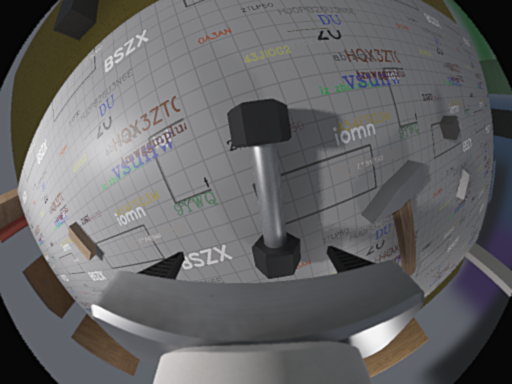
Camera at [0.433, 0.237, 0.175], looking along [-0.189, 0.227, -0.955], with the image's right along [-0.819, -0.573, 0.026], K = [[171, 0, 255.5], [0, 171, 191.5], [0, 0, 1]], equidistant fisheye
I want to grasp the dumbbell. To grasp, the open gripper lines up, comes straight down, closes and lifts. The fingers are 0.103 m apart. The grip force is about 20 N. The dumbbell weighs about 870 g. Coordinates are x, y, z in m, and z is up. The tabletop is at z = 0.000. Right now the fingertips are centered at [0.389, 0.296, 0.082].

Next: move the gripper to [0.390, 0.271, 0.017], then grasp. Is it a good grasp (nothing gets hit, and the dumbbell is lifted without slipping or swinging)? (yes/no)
yes

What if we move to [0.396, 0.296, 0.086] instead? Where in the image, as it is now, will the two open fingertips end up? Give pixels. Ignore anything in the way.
[173, 252] and [322, 248]

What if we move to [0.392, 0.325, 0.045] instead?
[182, 248] and [289, 246]

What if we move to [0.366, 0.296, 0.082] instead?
[211, 270] and [344, 260]

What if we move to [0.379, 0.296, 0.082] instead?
[195, 261] and [334, 254]
